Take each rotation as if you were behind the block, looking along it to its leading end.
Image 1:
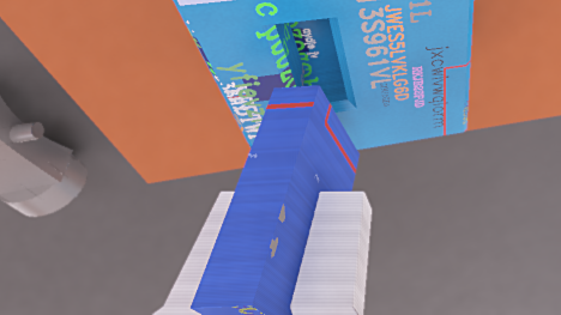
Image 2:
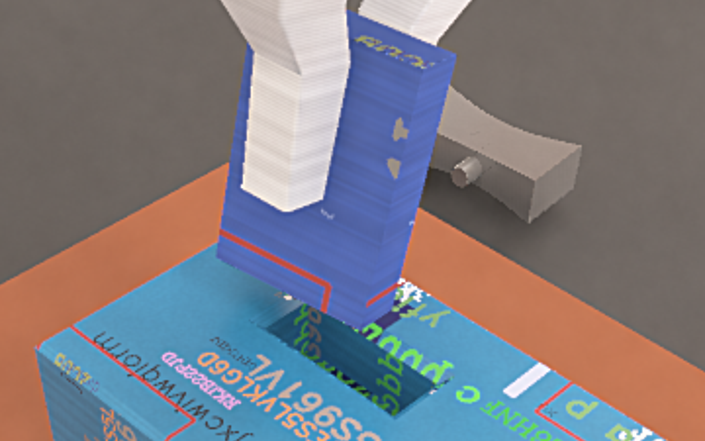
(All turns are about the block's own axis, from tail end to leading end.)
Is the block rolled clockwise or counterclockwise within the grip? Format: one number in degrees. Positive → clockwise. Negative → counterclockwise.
-6
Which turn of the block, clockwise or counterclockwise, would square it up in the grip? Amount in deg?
clockwise, 6 deg
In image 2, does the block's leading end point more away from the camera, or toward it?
away
